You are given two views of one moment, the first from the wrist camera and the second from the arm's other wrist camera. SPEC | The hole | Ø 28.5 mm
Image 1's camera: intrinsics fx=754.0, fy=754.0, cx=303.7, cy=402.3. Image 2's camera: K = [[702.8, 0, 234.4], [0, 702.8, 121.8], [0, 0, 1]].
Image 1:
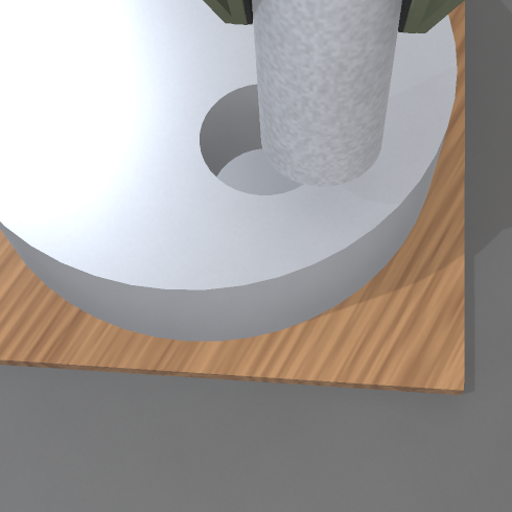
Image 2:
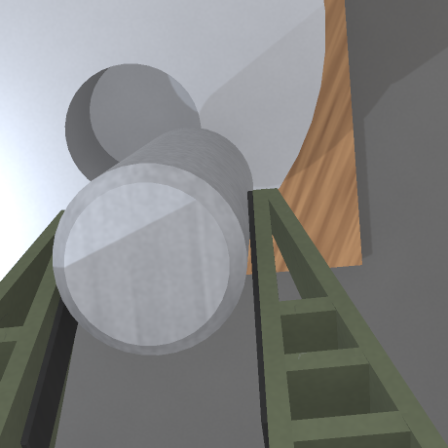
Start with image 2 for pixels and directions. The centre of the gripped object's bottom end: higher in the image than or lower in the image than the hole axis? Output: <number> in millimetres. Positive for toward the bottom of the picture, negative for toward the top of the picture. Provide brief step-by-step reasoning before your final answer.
Leading end at (192, 187), hole at (132, 131)
Gap along the axis ≈ 12.2 mm
Pushed straight in, it lands at (196, 171)
Its miss has a component of 39.6 px toward the bottom of the picture
Scale that way ≈ 4.66 px/mm
Offset = 39.6 / 4.66 = 8.5 mm
Final answer: 8.5
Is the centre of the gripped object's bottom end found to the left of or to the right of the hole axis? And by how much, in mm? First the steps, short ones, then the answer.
Leading end at (192, 187), hole at (132, 131)
Gap along the axis ≈ 12.2 mm
Pushed straight in, it lands at (196, 171)
Its miss has a component of 63.2 px to the right
Scale that way ≈ 4.77 px/mm
Offset = 63.2 / 4.77 = 13.2 mm
Final answer: 13.2 mm right
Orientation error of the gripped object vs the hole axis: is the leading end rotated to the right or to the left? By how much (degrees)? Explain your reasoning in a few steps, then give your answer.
Leading end at (192, 187)
50 mm back along its center line: (150, 257)
If it were straight, that would be at (161, 297)
The difference has a component of 9.9 px to the left
At about 8.13 px/mm, that's 9.9 / 8.13 = 1.2 mm
Its rear end leans asin(1.2 / 50) = 1° that way, so its leading end points to the right
Final answer: 1° right
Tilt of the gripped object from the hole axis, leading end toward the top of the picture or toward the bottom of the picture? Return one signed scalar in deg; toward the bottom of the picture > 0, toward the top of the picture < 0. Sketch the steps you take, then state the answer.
Leading end at (192, 187)
50 mm back along its center line: (150, 257)
If it were straight, that would be at (161, 297)
The difference has a component of 39.2 px toward the top of the picture
At about 7.69 px/mm, that's 39.2 / 7.69 = 5.1 mm
Its rear end leans asin(5.1 / 50) = 6° that way, so its leading end points toward the bottom of the picture
Final answer: 6
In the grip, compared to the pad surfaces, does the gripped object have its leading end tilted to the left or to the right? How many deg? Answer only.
1° right
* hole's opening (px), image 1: (265, 138)
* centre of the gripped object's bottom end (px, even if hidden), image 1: (321, 144)
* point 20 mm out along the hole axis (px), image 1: (261, 72)
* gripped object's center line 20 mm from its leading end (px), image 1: (324, 63)
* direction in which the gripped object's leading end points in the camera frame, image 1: [-0.01, 0.39, 0.92]
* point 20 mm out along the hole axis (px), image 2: (115, 153)
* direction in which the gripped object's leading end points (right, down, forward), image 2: [0.04, -0.08, 1.00]
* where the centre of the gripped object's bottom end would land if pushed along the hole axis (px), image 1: (319, 180)
